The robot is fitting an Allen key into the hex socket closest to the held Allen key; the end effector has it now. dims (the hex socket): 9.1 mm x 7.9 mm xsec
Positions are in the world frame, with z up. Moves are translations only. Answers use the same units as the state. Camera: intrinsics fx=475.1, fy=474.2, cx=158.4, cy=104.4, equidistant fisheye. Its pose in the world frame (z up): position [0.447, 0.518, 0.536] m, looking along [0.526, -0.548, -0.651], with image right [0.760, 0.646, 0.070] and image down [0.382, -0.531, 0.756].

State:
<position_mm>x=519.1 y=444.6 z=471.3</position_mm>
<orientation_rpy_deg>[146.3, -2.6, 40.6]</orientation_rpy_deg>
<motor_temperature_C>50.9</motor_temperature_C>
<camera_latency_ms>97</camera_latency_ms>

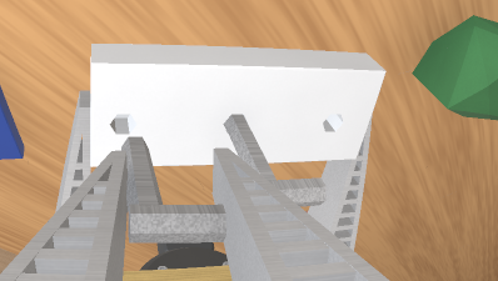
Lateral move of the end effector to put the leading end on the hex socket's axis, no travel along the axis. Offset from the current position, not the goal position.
x=-1.8 y=-1.8 z=0.3
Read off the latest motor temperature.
50.9 C
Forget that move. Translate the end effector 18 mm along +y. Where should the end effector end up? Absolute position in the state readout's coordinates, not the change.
x=519.1 y=462.6 z=471.3
